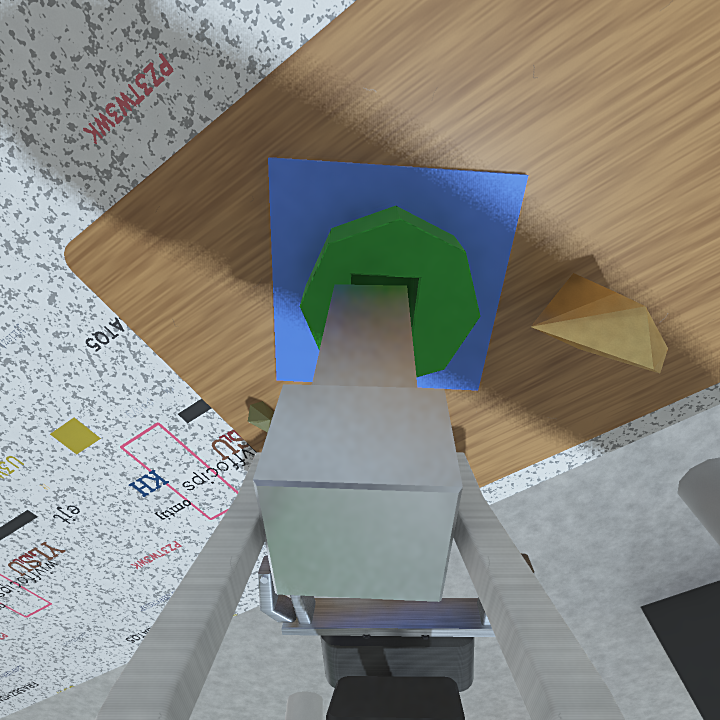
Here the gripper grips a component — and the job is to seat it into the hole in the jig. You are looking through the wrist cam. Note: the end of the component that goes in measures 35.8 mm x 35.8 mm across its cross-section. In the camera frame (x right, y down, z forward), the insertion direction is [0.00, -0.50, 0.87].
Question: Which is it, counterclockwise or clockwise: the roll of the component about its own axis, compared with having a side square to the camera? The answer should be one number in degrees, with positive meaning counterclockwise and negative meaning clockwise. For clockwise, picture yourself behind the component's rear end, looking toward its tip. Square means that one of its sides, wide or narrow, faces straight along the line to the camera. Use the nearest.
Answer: 2

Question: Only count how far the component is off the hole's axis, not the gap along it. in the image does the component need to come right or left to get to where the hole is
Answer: right

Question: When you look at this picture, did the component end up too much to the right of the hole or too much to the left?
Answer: left

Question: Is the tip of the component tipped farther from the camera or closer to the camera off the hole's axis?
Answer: Closer

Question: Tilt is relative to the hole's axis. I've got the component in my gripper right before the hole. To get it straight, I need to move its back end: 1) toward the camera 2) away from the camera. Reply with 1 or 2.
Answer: 1

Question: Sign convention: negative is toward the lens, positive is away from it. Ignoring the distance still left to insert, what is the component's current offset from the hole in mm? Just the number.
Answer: -6.0

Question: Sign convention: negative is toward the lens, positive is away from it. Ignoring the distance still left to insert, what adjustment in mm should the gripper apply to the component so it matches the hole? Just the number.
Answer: 6.0

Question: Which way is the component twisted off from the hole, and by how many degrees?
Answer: Counterclockwise, 4°

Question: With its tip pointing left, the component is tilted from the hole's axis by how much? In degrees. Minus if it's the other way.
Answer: -3

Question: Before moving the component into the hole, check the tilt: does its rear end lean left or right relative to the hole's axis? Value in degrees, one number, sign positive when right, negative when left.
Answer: -3

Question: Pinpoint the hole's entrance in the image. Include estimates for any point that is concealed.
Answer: (382, 308)

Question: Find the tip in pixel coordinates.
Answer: (370, 317)

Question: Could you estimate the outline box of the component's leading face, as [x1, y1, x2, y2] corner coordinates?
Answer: [334, 284, 406, 347]

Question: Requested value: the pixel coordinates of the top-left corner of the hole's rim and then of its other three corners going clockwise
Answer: (351, 274), (419, 278), (411, 339), (348, 335)

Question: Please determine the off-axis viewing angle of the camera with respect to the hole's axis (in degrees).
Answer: 23°

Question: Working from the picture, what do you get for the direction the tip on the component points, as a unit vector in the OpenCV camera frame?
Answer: [0.05, -0.55, 0.83]

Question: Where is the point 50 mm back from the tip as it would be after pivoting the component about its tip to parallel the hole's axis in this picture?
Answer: (372, 366)

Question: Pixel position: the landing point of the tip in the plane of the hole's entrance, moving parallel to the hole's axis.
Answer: (369, 299)
